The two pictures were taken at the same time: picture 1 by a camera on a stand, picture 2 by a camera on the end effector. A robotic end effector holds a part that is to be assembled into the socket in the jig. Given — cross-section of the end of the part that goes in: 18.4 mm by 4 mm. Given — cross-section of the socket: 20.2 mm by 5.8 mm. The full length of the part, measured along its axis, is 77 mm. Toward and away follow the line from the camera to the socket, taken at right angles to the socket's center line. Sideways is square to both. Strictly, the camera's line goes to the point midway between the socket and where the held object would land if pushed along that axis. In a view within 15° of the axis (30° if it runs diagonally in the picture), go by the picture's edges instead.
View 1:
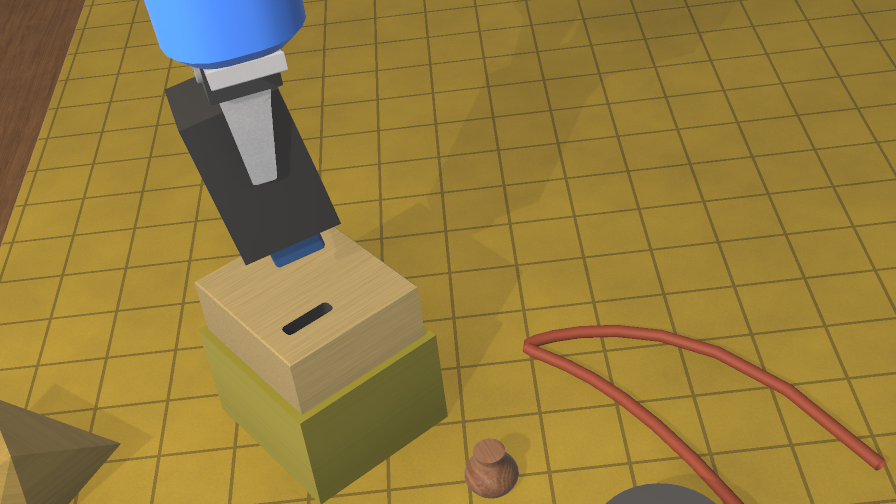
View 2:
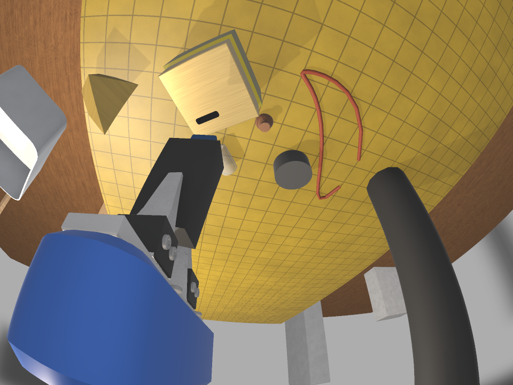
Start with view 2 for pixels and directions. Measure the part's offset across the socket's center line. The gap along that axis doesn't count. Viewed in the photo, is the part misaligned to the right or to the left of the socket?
Right
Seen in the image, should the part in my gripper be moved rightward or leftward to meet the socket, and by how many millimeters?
Leftward, 2 mm
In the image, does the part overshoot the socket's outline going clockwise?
Yes.
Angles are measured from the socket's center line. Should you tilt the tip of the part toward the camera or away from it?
away
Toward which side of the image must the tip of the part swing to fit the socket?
Left
